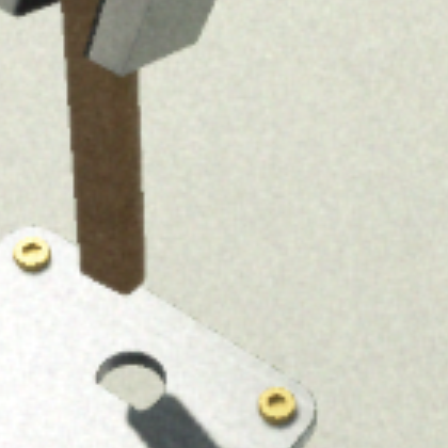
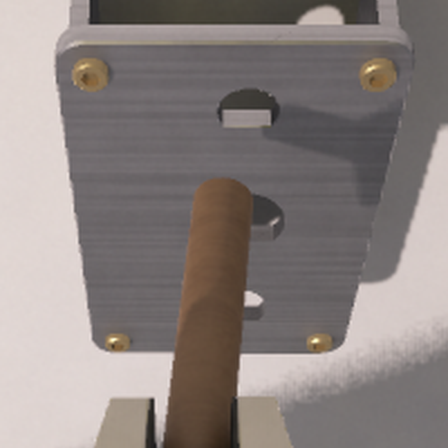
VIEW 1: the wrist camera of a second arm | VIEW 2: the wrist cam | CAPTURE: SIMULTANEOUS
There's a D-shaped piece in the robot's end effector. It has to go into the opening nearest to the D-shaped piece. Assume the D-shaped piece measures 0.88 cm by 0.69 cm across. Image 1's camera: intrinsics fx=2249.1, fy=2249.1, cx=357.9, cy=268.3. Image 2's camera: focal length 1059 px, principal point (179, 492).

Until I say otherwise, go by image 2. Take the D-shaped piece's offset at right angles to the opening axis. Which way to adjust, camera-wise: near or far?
Far.
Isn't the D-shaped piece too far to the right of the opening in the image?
No
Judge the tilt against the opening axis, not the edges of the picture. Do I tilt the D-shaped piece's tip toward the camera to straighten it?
Yes.
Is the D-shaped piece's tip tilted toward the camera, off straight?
No.
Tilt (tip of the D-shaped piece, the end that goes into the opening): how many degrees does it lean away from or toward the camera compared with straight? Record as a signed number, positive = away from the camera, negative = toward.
7°
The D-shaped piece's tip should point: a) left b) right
a
